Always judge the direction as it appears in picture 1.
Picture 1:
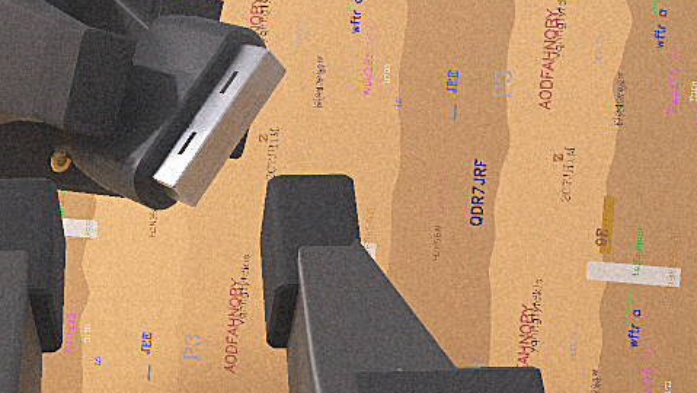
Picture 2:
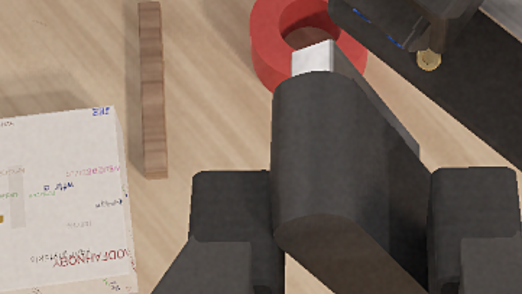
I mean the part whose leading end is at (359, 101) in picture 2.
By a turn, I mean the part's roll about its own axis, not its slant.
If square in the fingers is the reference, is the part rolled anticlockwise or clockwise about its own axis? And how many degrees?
clockwise, 27°

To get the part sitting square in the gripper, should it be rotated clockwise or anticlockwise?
anticlockwise
